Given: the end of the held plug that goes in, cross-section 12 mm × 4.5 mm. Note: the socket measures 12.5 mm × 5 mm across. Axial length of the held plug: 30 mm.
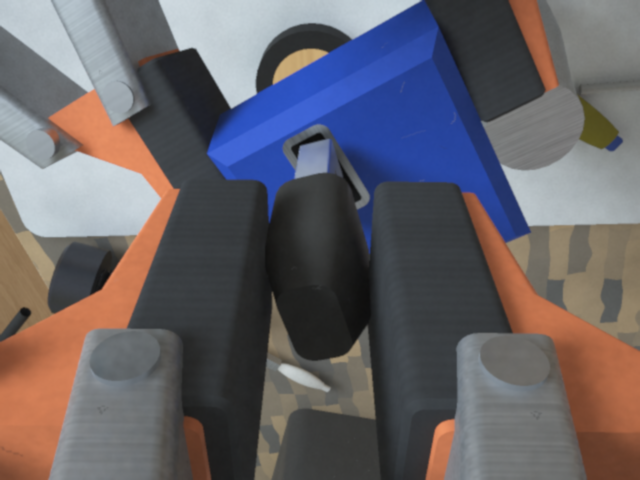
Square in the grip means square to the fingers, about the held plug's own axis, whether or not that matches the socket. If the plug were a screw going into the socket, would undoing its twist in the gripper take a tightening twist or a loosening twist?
It would take a tightening twist of 17 degrees.
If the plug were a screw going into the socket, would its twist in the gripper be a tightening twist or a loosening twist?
It would be a loosening twist of 17 degrees.
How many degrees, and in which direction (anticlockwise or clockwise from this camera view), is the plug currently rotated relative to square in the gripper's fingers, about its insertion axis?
17°, anticlockwise
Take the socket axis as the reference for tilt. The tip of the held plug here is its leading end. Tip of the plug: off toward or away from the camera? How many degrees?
Away, 2°
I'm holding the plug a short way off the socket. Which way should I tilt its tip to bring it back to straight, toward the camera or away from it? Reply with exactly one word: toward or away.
toward
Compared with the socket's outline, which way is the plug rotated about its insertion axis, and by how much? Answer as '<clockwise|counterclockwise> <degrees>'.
clockwise 14
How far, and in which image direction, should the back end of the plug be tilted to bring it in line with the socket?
3° to the right
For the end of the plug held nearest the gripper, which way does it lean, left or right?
left
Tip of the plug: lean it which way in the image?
Left
